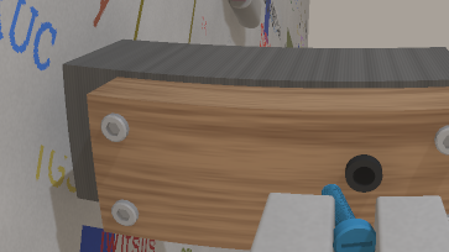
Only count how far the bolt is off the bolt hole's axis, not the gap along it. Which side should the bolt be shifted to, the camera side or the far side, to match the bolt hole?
The far side, 1.4 mm.

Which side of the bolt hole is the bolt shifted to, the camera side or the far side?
The camera side, 1.4 mm.

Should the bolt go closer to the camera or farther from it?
Farther

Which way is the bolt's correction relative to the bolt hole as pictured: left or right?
Right

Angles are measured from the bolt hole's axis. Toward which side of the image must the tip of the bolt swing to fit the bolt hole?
Right
